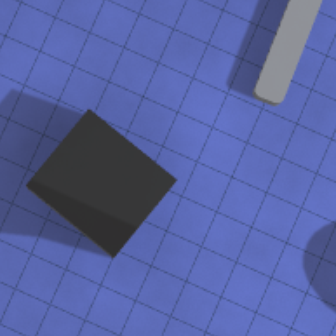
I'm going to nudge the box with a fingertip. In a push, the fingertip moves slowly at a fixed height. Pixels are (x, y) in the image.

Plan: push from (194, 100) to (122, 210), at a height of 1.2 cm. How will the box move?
It slides, and turns clockwise by about 40° (seen from above).
